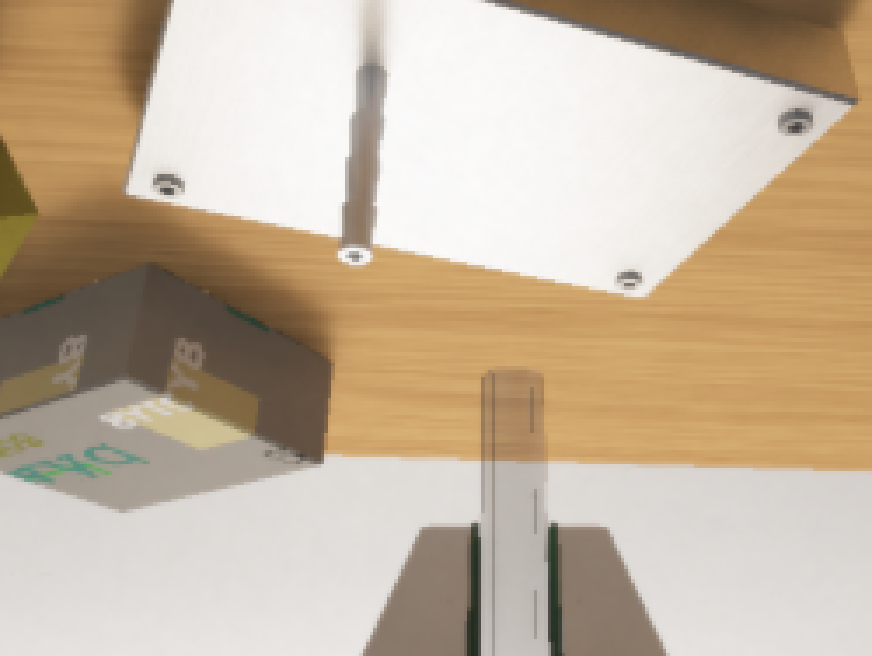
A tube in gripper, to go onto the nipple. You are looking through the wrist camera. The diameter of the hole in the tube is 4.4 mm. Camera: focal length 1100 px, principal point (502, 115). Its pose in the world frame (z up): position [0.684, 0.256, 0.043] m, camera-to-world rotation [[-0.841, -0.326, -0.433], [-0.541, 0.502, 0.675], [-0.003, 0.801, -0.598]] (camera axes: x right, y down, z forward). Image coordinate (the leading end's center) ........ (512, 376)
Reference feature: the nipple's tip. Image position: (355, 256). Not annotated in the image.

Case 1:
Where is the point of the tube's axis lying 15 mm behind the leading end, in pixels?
(513, 518)
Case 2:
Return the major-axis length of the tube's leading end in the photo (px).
62 px
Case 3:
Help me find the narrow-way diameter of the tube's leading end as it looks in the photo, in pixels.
18 px
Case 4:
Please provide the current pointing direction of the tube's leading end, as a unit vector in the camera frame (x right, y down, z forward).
[0.00, -0.87, 0.50]
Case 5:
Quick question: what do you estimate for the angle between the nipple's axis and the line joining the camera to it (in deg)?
61°
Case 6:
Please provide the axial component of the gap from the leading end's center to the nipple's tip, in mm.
5.4 mm
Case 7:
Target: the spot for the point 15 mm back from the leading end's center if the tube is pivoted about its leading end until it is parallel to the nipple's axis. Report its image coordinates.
(512, 514)
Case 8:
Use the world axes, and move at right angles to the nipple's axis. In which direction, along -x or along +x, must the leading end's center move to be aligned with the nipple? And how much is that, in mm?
+x, 22.8 mm
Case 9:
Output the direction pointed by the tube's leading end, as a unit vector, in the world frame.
[0.07, -0.10, -0.99]
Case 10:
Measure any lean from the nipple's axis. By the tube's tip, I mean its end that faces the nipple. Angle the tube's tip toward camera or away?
away
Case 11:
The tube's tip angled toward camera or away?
toward
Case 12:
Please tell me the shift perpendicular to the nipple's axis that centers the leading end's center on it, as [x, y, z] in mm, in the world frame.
[22.8, -5.8, 0.0]
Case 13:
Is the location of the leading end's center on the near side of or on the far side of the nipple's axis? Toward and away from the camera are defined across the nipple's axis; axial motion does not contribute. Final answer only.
Far side
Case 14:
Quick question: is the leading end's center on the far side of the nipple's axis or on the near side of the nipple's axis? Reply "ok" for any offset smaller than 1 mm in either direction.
Far side
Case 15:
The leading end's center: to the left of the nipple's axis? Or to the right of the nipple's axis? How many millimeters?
Right, 17.1 mm
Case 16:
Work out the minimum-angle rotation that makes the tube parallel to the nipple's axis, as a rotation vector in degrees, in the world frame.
[6, 4, 0]
